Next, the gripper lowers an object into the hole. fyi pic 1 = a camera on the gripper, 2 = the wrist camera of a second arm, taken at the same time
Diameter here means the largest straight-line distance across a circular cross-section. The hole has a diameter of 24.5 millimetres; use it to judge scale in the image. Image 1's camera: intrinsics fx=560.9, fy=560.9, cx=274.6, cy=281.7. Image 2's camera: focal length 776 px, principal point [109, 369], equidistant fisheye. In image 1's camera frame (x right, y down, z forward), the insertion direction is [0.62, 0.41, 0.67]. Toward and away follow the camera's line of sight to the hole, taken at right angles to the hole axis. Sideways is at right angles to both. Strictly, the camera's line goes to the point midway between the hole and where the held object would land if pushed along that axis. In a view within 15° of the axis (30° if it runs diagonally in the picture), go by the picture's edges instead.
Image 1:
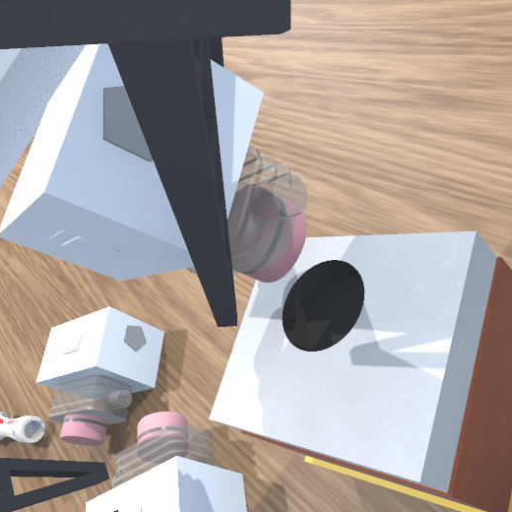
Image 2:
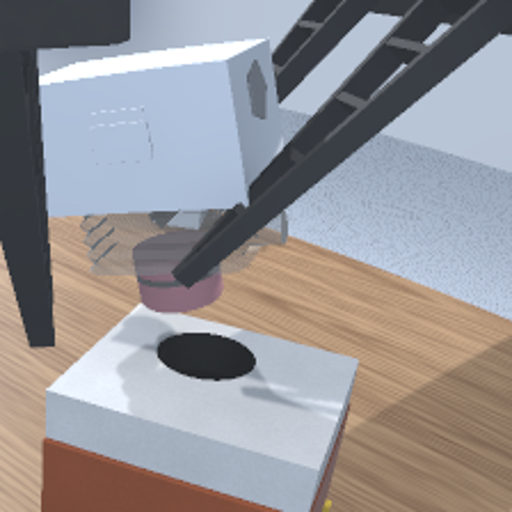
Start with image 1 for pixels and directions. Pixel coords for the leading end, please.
[281, 244]
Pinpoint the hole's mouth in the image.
[321, 304]
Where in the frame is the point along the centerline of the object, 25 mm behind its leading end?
[197, 206]
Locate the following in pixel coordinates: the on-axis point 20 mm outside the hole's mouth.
[270, 269]
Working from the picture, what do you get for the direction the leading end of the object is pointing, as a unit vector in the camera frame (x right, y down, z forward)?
[0.80, 0.33, 0.51]
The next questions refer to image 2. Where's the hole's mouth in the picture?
[206, 355]
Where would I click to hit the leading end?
[182, 295]
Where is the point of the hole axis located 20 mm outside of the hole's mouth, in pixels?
[216, 279]
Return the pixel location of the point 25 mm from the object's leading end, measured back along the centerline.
[166, 203]
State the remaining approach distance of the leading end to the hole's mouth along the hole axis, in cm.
0.8 cm
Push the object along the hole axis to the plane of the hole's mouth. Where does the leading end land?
[179, 324]
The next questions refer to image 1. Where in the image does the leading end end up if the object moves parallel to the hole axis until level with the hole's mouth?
[300, 258]
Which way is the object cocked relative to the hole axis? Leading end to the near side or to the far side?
near side
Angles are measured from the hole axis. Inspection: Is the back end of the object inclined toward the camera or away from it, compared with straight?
The back end is inclined 10° away from the camera.
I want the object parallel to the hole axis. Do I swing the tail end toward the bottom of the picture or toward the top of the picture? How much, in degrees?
10 degrees up
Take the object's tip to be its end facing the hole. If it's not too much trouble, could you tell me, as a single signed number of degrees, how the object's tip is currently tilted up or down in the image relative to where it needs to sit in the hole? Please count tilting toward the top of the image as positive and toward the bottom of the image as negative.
+10°
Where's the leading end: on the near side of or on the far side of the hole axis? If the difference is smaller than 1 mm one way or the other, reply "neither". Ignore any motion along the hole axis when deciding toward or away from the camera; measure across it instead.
far side
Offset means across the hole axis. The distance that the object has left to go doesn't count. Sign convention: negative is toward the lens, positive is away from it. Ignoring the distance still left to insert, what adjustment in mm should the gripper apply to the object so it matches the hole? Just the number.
-16
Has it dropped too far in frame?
No
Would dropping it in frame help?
Yes
